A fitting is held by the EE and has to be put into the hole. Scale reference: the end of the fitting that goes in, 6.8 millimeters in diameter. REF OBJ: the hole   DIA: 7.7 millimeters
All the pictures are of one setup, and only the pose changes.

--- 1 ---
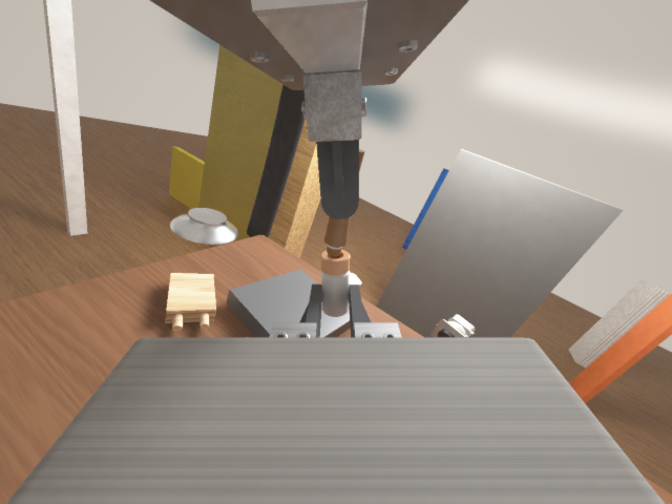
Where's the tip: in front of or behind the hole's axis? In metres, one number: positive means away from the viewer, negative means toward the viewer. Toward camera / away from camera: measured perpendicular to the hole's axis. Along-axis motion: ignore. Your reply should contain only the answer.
-0.0019
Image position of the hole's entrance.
[335, 254]
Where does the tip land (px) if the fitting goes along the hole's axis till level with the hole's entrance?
[333, 256]
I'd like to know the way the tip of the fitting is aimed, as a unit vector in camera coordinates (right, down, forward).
[-0.15, 0.87, 0.47]

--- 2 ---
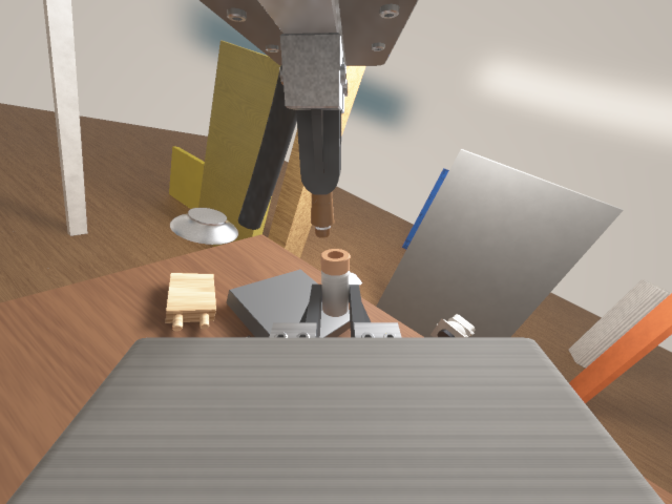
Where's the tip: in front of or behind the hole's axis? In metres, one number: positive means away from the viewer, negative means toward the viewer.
-0.0007
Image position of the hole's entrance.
[335, 254]
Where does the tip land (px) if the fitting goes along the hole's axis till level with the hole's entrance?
[323, 255]
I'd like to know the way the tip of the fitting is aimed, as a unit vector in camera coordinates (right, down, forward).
[0.00, 0.90, 0.44]

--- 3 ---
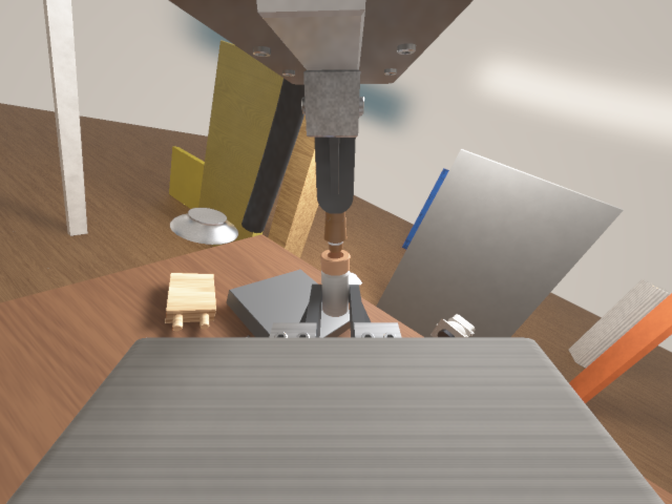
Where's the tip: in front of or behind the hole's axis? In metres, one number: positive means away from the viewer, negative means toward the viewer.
0.0000
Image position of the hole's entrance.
[335, 254]
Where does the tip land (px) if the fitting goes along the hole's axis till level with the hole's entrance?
[335, 254]
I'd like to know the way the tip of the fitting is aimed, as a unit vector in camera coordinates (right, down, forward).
[0.00, 0.90, 0.44]

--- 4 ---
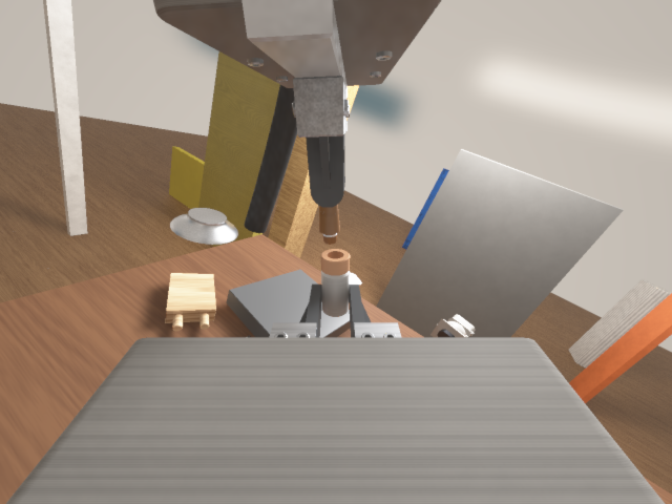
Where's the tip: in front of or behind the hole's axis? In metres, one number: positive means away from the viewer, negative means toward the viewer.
+0.0096
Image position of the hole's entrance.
[335, 254]
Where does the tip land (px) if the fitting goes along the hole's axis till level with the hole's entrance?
[330, 246]
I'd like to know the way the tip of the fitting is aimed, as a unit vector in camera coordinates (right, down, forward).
[0.03, 0.90, 0.43]

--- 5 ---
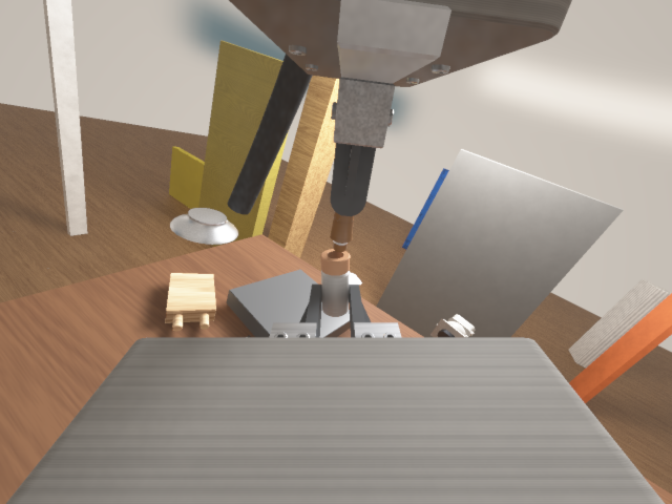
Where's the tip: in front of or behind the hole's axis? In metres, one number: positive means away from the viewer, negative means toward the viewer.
+0.0029
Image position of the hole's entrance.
[335, 254]
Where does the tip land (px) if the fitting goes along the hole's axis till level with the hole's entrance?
[339, 252]
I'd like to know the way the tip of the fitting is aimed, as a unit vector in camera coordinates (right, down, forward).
[-0.11, 0.87, 0.48]

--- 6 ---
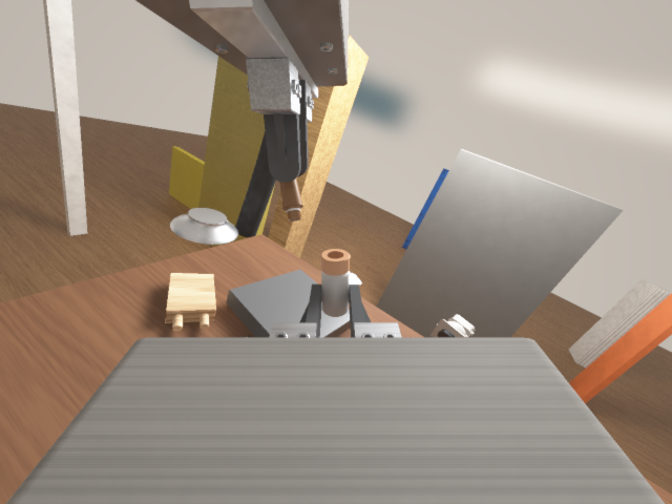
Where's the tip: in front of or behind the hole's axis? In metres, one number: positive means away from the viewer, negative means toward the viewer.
+0.0151
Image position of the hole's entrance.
[335, 254]
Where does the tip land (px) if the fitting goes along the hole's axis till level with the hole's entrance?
[296, 242]
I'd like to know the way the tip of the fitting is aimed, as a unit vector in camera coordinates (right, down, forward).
[0.19, 0.98, -0.09]

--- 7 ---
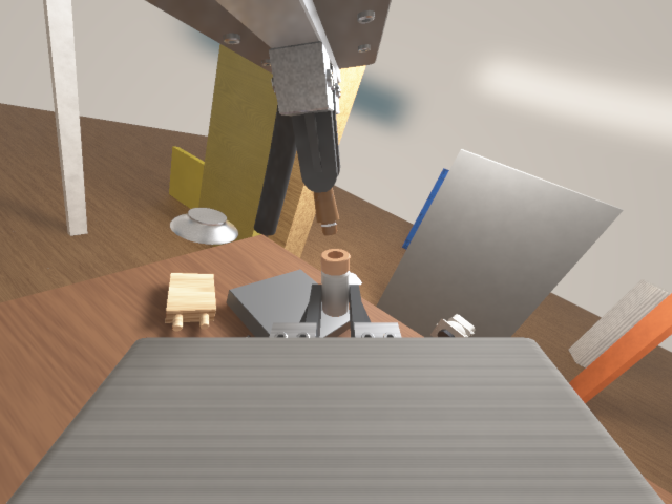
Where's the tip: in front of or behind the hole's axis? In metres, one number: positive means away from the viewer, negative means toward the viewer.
+0.0002
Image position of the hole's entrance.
[335, 254]
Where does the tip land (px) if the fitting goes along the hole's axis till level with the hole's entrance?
[330, 254]
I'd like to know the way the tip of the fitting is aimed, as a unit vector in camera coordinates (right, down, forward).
[0.16, 0.96, 0.21]

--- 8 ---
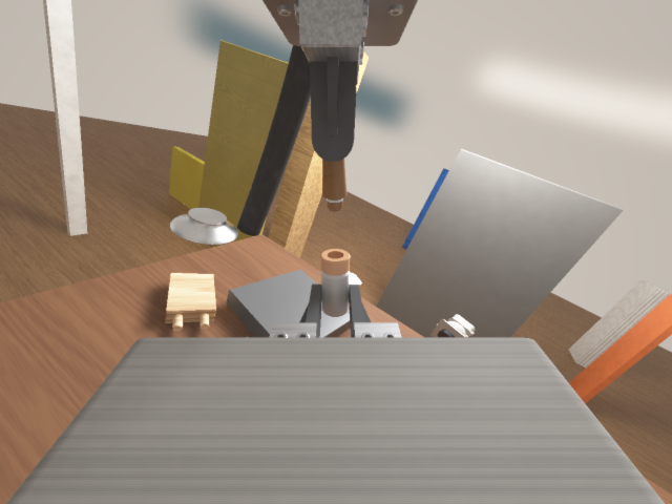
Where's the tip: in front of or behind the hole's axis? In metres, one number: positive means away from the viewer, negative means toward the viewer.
-0.0003
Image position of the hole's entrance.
[335, 254]
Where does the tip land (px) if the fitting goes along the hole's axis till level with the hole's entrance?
[335, 255]
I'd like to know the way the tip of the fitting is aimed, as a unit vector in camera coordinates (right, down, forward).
[0.03, 0.85, 0.52]
